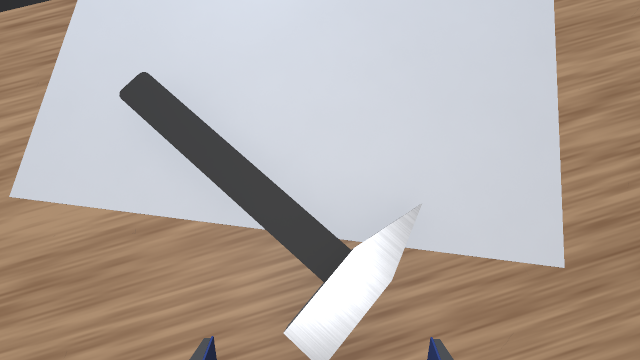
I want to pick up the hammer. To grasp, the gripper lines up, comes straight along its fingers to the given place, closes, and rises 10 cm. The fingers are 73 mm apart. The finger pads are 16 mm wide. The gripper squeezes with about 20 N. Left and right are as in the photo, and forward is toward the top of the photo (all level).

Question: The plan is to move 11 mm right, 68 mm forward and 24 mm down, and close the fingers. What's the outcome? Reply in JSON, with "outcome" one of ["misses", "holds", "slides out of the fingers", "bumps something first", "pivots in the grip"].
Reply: {"outcome": "misses"}

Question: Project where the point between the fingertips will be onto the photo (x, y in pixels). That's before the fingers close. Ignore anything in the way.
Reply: [344, 180]

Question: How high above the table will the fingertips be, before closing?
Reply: 33 mm

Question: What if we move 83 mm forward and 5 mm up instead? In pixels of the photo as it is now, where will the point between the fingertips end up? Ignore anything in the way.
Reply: [321, 125]
